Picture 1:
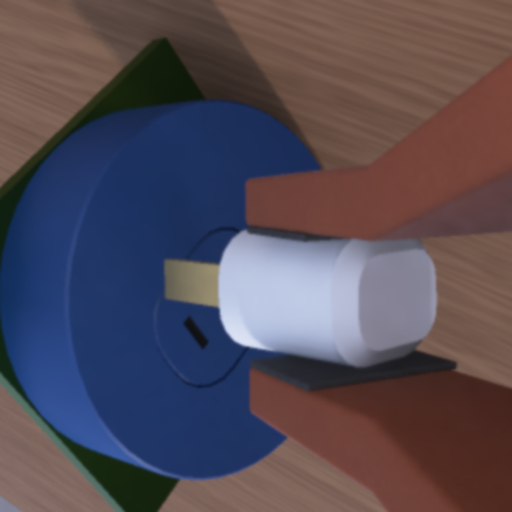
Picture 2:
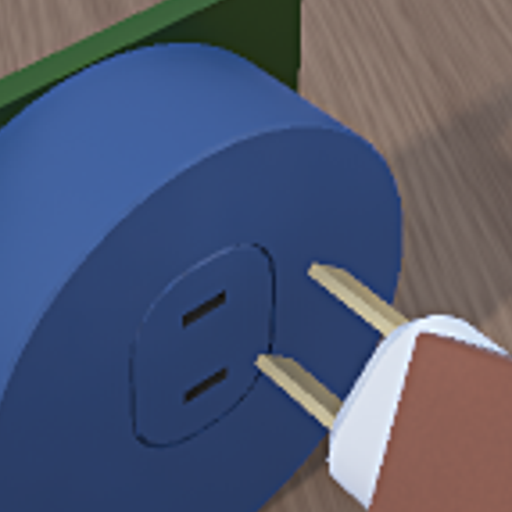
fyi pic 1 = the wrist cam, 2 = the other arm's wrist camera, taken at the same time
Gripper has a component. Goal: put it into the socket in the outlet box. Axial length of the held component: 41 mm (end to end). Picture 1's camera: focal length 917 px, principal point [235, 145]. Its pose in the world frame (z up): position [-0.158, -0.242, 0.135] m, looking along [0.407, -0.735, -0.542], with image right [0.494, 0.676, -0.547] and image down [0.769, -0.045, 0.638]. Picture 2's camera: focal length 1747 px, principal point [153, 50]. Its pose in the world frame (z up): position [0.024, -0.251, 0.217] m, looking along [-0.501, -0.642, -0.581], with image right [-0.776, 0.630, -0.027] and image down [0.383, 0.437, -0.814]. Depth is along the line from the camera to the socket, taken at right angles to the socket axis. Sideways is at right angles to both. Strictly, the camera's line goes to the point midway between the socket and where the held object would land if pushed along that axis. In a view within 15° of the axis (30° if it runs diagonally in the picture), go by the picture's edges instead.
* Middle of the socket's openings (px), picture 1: [216, 305]
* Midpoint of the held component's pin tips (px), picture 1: [196, 274]
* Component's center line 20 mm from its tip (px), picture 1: [283, 284]
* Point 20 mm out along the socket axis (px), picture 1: [298, 316]
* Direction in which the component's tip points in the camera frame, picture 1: [-0.69, 0.02, 0.72]
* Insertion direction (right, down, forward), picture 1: [-0.68, 0.05, 0.74]
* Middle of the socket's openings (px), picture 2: [204, 347]
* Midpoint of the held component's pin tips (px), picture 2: [297, 315]
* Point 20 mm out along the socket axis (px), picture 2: [321, 445]
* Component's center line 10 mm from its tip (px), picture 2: [354, 362]
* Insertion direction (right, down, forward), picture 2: [-0.63, -0.44, 0.64]
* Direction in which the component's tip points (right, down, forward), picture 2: [-0.61, -0.45, 0.66]
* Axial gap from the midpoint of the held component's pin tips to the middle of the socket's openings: 4.8 mm
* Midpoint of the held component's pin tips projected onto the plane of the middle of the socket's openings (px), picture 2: [270, 293]
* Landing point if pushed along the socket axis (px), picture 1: [178, 272]
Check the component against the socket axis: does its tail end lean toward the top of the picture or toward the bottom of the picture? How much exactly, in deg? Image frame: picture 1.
1° down
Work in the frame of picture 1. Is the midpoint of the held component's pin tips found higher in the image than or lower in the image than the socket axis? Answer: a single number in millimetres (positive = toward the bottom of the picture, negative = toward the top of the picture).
-5.0
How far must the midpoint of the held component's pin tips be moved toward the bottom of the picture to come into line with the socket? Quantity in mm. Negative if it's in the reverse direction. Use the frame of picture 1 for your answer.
5.0
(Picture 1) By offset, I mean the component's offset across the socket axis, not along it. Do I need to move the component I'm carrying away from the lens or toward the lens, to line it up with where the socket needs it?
I need to move it away from the lens.
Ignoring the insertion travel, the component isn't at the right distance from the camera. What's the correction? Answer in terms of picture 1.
Move it farther from the camera.
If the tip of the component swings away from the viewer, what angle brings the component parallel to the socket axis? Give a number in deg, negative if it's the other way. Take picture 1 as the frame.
1
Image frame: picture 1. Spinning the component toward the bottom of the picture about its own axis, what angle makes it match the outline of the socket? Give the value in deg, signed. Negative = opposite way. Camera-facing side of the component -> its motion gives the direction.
39
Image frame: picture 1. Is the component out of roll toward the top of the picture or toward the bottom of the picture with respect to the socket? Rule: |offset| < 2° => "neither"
Up
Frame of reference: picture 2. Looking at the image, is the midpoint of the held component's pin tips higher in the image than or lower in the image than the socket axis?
Higher
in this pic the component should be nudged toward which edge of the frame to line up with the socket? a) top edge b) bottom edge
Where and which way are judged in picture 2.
b
